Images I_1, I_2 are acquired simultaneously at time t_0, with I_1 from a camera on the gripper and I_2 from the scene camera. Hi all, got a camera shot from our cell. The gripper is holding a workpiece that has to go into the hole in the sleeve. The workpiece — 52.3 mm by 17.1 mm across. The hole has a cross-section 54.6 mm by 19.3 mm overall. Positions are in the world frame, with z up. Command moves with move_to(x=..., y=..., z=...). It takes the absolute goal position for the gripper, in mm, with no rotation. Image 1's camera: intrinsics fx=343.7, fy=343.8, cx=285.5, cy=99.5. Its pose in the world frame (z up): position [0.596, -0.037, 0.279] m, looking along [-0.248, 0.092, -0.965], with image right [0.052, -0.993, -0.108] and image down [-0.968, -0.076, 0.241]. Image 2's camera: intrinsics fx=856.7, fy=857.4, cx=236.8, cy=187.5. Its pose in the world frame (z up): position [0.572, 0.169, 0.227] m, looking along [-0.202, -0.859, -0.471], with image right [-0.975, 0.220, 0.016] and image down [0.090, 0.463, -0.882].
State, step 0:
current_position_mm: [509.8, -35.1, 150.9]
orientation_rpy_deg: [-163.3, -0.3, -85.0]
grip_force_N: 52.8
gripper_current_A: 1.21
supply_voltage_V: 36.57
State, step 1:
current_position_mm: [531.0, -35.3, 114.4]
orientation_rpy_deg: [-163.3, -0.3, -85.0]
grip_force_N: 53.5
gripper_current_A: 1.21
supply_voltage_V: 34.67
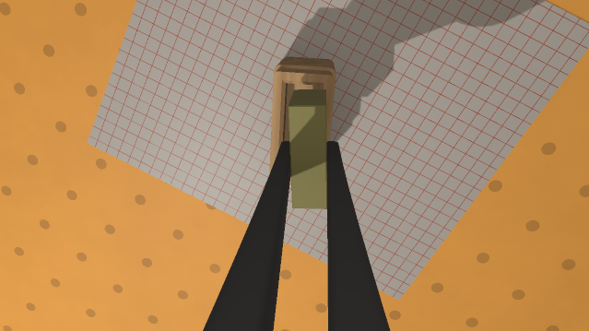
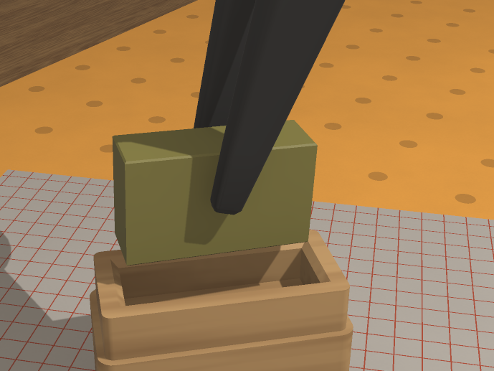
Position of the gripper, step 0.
[509.8, -35.1, 150.9]

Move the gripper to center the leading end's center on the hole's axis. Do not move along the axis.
move_to(x=530.3, y=-28.5, z=114.4)
